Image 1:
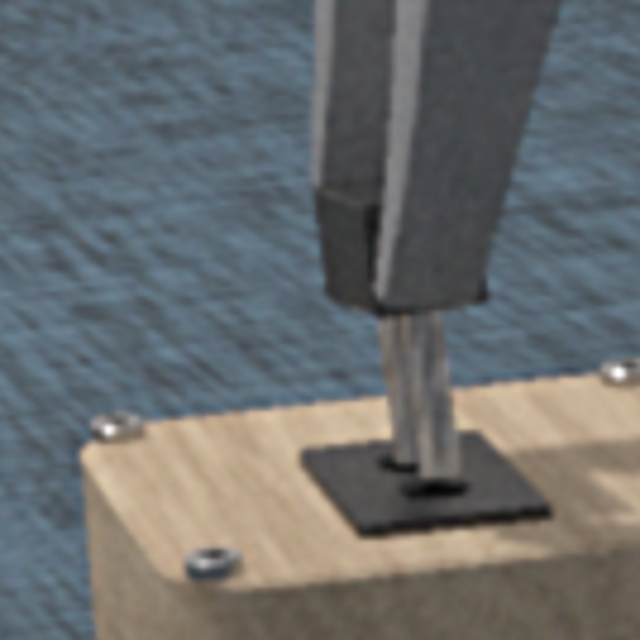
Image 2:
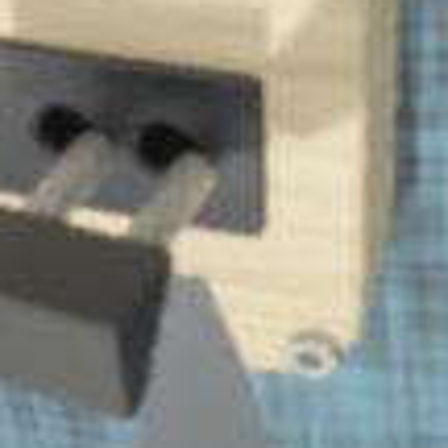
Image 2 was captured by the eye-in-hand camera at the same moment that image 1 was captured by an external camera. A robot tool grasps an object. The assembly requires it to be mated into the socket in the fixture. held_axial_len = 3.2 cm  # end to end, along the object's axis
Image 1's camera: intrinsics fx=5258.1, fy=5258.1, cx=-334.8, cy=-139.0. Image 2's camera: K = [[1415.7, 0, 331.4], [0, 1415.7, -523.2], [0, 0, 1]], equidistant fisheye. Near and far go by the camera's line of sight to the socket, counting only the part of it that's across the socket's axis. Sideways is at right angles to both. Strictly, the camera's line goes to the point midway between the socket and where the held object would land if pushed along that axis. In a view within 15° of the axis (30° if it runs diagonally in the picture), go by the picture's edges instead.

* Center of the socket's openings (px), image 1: (421, 475)
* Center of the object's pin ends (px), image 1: (428, 467)
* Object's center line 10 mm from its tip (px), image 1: (417, 380)
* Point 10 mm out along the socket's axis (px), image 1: (416, 390)
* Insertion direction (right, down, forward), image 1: [0.08, 0.98, 0.15]
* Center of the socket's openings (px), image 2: (114, 144)
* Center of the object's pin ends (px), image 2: (146, 161)
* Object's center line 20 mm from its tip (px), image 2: (61, 268)
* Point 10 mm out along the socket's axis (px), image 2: (83, 193)
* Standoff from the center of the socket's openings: 2 mm
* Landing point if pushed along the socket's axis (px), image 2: (152, 151)
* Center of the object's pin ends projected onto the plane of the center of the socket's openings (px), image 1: (429, 485)
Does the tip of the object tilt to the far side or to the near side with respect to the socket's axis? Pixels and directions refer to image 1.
Near side
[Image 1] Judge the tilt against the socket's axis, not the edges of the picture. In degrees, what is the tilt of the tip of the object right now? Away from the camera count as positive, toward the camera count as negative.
-7°
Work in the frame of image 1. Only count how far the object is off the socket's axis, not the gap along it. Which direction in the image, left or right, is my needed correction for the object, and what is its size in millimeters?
Left, 1 mm
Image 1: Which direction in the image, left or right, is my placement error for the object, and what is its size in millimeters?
Right, 1 mm
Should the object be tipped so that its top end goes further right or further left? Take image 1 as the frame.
right
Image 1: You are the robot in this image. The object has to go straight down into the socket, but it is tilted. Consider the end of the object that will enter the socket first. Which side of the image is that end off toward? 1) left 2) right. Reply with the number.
2
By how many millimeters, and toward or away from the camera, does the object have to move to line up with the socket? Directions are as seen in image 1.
4 mm away from the camera.
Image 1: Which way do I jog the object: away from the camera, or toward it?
away
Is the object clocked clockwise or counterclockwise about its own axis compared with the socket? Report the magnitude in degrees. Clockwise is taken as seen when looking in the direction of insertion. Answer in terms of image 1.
1° counterclockwise
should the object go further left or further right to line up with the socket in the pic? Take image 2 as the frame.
further left
